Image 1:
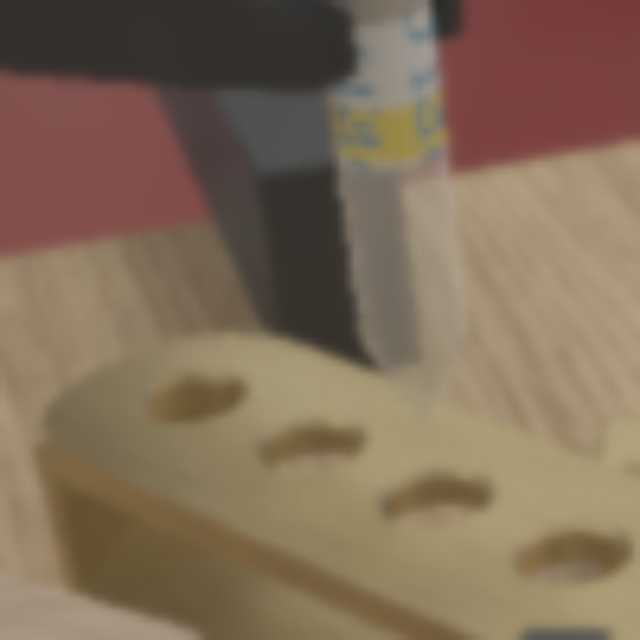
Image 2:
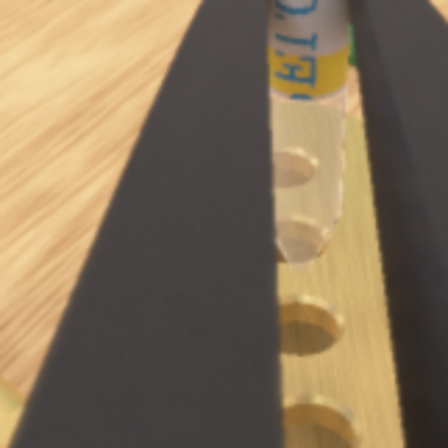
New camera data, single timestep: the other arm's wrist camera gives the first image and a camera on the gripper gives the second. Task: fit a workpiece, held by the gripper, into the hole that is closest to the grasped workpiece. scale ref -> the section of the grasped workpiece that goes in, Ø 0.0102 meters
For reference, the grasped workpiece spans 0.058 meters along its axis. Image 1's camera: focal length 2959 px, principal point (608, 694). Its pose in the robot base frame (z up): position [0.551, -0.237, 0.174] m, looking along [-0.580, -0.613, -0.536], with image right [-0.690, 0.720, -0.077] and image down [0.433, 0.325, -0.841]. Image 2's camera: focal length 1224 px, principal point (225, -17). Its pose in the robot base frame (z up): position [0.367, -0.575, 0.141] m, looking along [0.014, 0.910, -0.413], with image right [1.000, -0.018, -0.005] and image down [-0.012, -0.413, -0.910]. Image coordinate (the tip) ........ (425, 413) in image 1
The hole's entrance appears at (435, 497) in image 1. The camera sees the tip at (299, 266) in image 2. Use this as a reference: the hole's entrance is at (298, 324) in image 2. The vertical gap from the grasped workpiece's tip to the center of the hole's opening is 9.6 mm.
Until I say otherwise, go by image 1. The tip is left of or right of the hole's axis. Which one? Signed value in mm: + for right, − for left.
0
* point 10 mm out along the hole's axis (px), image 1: (424, 409)
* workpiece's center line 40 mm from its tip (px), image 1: (376, 32)
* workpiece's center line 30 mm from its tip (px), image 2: (305, 68)
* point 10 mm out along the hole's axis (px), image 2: (299, 264)
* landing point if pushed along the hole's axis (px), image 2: (298, 324)
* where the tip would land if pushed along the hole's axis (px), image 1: (435, 497)
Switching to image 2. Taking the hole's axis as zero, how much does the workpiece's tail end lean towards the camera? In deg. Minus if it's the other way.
0
